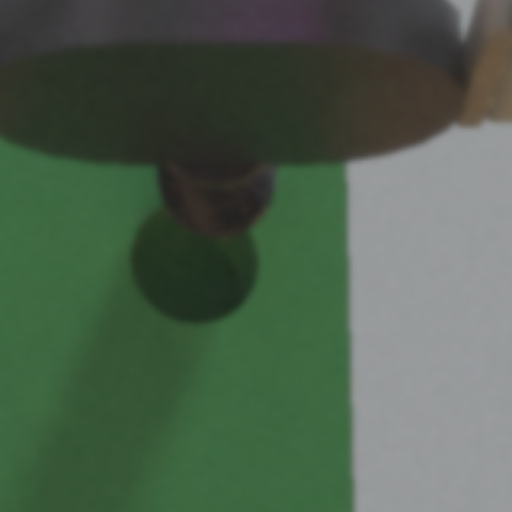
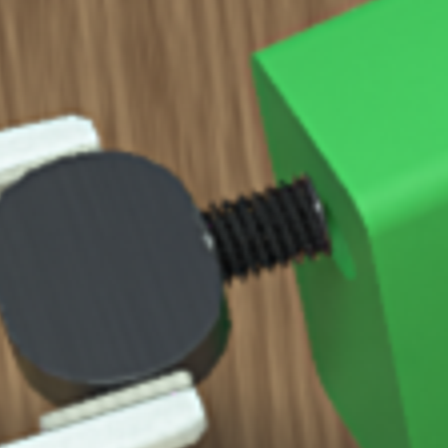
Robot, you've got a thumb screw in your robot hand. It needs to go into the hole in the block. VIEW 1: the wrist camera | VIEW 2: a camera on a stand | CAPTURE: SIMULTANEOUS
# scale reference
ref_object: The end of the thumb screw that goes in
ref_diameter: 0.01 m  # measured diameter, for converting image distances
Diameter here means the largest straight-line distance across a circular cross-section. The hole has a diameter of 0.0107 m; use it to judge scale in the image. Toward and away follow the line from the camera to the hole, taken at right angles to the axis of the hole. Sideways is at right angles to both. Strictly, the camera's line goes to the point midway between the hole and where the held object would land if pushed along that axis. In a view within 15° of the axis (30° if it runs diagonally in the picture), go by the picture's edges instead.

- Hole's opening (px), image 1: (195, 260)
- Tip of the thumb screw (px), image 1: (217, 183)
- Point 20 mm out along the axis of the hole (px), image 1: (234, 185)
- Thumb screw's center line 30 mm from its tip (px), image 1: (217, 40)
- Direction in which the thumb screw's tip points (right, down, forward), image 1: [0.00, 0.31, 0.95]
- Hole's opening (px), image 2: (333, 236)
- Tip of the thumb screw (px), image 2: (319, 213)
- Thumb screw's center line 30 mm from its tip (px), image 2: (58, 295)
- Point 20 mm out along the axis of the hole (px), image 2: (171, 310)
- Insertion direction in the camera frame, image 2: [0.88, -0.42, 0.21]
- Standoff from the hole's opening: 0.0015 m
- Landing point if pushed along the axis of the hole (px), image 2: (331, 208)
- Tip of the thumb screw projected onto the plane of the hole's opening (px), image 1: (214, 188)
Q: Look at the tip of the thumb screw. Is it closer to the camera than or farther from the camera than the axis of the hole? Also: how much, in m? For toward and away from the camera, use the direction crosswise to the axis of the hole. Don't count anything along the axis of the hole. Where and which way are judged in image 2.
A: Closer, 0.0059 m
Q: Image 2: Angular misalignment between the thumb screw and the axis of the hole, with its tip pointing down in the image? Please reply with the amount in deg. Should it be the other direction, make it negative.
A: +7.0
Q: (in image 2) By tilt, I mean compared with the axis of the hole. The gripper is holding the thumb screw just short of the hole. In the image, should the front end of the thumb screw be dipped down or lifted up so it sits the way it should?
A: up
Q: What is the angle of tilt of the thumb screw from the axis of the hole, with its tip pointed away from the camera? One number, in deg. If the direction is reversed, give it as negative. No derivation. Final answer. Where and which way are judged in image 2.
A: -5.5
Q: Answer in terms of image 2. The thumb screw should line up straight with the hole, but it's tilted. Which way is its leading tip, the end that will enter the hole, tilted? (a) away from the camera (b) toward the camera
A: b
